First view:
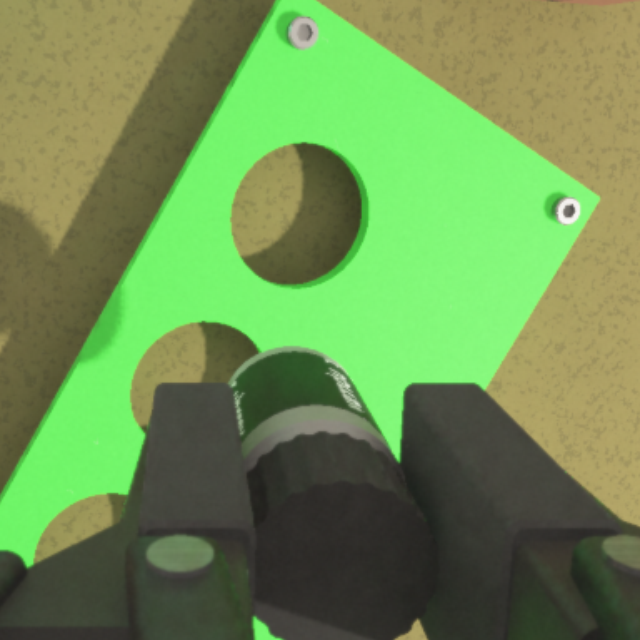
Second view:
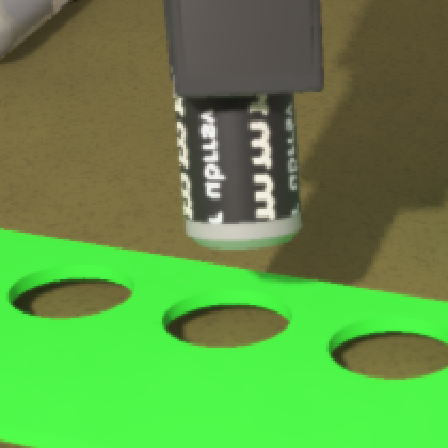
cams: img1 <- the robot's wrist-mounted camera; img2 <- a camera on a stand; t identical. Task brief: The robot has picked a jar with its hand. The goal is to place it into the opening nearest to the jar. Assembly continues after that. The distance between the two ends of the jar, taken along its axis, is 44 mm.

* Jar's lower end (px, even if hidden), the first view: x=288, y=407
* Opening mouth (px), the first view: x=201, y=391
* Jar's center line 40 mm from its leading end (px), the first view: x=333, y=549
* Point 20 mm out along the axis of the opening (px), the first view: x=234, y=437
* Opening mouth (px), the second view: x=227, y=317
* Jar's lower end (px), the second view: x=245, y=240
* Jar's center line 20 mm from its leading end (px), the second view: x=236, y=125
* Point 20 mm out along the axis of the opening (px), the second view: x=220, y=219
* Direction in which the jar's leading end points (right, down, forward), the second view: [0.03, 0.94, 0.35]
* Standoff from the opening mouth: 1.92 cm
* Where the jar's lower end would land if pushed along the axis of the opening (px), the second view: x=250, y=336
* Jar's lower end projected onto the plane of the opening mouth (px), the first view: x=250, y=367
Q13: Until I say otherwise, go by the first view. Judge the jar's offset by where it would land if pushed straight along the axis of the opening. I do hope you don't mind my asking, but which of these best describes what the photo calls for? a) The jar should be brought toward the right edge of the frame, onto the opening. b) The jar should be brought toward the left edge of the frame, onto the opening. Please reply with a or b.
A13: b
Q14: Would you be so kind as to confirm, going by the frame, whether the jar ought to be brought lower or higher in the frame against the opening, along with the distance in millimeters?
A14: Lower, 3.6 mm
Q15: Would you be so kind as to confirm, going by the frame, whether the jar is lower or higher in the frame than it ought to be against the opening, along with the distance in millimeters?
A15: Higher, 3.6 mm
